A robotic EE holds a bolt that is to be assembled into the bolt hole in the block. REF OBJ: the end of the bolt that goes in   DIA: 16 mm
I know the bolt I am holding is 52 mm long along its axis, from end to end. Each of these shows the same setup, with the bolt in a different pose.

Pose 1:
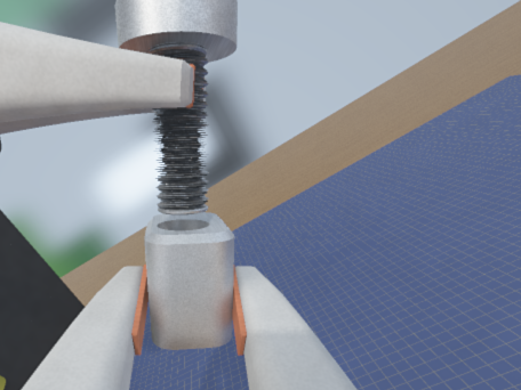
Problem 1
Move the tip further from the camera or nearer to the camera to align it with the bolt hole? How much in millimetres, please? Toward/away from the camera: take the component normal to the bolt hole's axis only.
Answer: 0.0 mm

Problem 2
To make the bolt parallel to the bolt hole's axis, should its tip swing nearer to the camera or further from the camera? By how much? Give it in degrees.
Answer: 0°

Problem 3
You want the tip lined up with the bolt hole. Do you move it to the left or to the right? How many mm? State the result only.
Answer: 0.0 mm

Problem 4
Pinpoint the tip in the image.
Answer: (182, 210)

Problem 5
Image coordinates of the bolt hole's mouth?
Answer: (183, 224)

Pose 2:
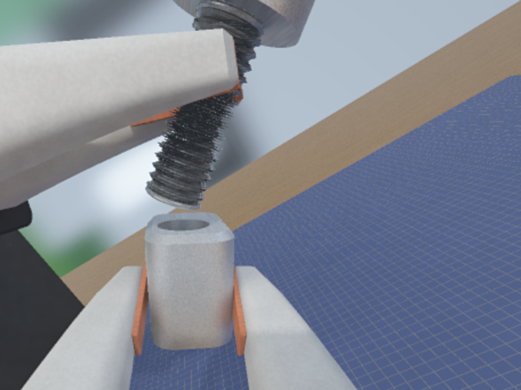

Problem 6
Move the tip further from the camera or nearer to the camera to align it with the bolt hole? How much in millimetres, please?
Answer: Further, 11.5 mm

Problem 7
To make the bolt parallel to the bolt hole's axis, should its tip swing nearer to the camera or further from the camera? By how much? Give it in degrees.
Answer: Nearer, 6°

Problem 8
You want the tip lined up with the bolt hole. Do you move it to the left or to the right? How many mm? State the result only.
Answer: Right, 2.8 mm

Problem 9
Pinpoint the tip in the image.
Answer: (172, 199)

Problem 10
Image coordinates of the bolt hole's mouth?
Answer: (183, 224)

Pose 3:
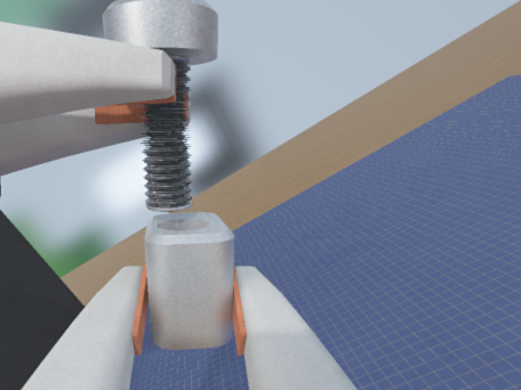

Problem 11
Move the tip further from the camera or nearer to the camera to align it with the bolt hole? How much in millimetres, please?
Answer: Nearer, 9.1 mm

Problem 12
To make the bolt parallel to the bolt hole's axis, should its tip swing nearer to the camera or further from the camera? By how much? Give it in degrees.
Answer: Nearer, 4°

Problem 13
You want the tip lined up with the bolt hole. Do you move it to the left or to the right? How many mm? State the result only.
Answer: Right, 4.3 mm

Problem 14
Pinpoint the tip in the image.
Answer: (169, 206)

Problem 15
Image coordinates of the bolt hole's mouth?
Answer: (183, 224)
